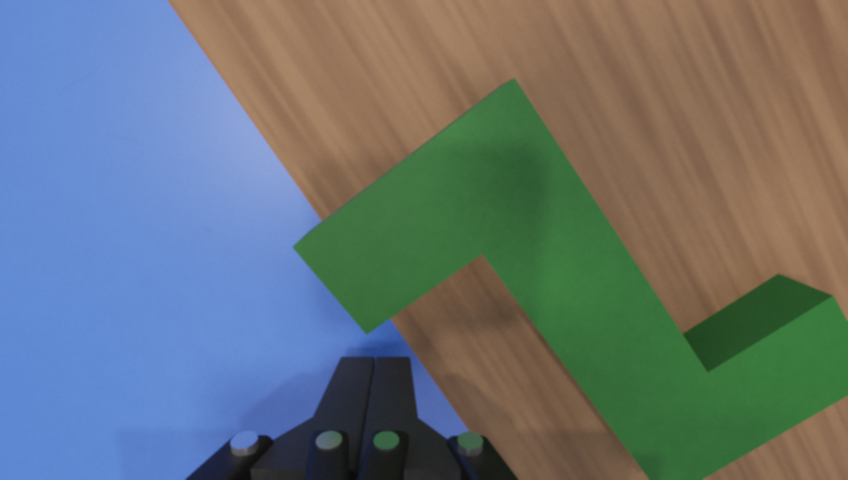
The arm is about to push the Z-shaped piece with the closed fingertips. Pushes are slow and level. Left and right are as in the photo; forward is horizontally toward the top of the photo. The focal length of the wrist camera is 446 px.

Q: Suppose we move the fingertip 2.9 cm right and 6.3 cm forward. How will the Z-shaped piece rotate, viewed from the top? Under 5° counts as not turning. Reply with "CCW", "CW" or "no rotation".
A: CW

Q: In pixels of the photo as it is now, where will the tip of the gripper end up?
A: (495, 139)

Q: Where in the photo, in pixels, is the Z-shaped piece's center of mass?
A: (586, 302)
